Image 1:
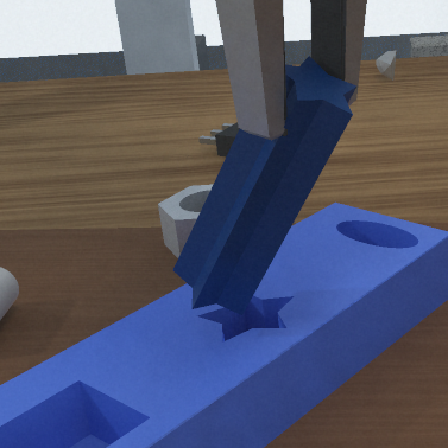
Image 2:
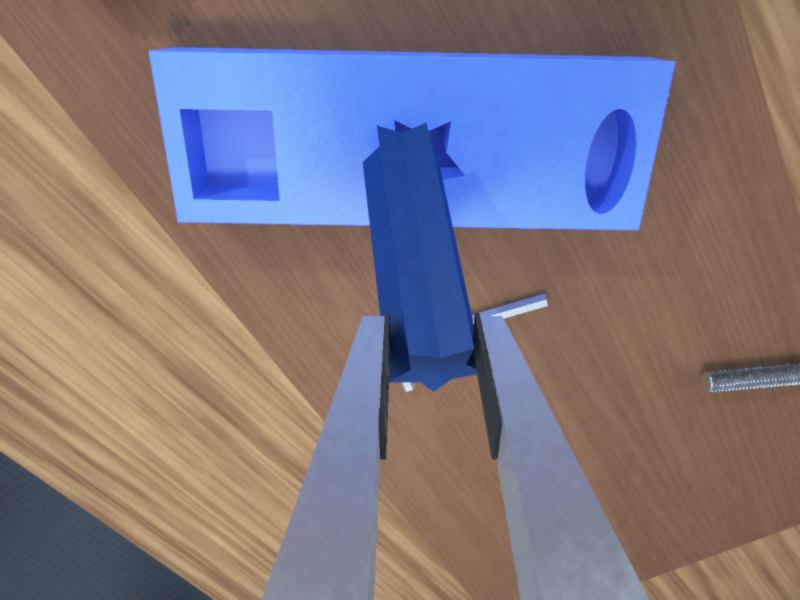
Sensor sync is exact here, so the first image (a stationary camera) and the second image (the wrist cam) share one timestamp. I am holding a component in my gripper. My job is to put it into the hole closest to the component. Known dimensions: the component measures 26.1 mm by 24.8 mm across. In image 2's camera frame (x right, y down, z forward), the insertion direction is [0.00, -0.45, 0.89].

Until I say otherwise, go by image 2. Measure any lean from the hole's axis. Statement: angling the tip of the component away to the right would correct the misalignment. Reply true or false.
true

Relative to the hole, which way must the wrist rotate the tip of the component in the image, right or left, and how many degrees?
Right, 7 degrees

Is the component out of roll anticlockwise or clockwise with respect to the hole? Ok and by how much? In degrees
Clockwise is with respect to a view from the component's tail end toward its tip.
1 deg anticlockwise

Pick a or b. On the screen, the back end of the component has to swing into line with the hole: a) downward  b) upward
b

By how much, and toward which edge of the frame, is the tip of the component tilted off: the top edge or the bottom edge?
31° toward the top edge

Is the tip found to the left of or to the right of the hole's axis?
Left

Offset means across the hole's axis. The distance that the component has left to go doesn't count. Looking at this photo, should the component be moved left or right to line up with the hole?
It should be moved right.

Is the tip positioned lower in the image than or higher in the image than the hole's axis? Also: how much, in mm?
6.0 mm higher
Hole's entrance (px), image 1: [248, 313]
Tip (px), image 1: [214, 285]
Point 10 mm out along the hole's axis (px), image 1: [245, 286]
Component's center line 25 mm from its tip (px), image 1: [242, 230]
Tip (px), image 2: [400, 150]
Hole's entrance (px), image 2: [421, 160]
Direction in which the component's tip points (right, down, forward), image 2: [-0.12, -0.85, 0.52]
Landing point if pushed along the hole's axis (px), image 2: [400, 143]
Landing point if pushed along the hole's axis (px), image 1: [218, 319]

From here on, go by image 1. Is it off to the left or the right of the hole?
left

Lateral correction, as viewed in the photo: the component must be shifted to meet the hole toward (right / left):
Right
